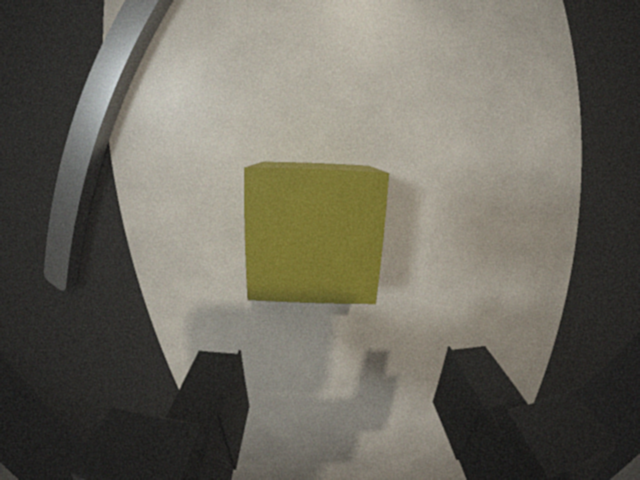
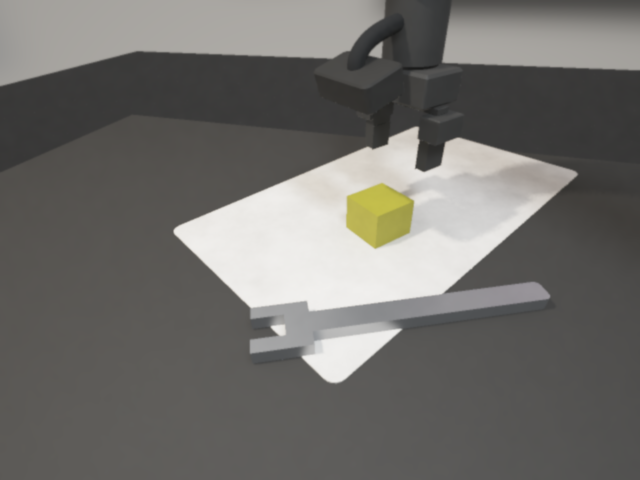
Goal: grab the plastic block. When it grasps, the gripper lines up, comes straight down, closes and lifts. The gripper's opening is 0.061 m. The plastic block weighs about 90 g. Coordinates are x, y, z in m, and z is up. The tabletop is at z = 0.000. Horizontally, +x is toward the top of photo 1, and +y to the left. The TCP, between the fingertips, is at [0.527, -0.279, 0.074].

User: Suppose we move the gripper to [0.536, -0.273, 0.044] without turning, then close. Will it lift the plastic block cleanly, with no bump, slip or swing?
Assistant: No.

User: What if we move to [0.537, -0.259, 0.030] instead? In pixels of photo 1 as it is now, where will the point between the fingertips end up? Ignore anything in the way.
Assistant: [289, 290]

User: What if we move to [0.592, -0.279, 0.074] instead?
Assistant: [353, 160]

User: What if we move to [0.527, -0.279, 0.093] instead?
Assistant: [351, 429]

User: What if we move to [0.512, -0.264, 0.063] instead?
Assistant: [299, 392]

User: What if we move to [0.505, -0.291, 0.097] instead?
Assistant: [387, 479]

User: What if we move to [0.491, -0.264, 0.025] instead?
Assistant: [304, 369]

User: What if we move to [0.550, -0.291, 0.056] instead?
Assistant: [381, 289]

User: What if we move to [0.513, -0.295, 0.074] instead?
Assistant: [392, 408]
